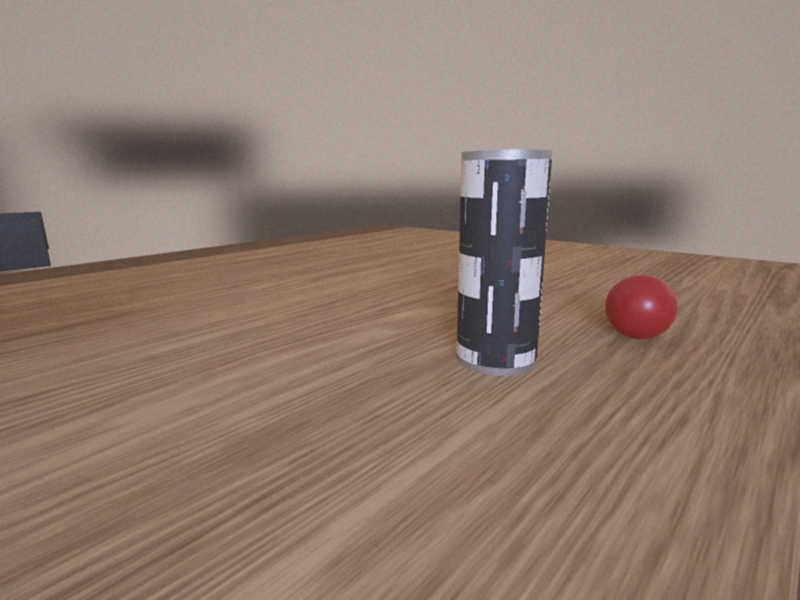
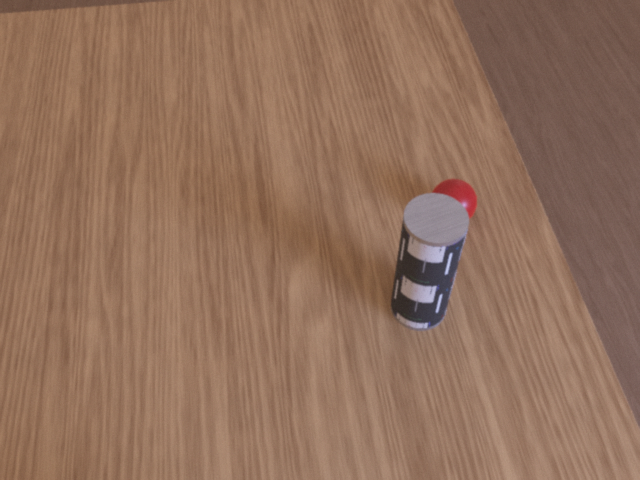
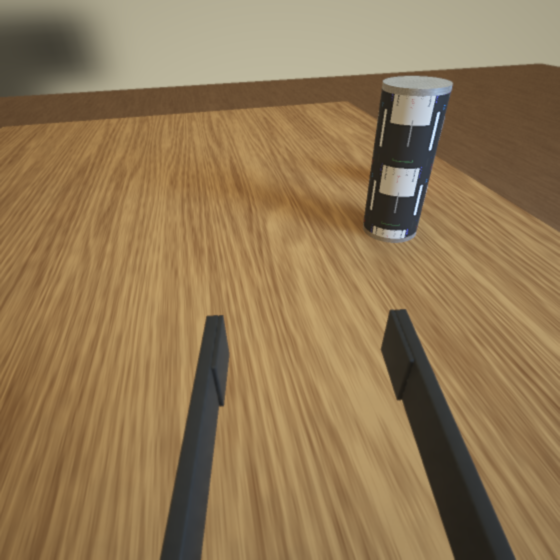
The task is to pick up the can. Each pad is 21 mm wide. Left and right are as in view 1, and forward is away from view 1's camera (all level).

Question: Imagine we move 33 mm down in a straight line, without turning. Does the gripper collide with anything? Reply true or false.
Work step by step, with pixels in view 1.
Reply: Path of the gripper's tip: [45, 236] to [59, 298]
Height above the table: 93 mm to 60 mm
Nothing is in the way.
Answer: false
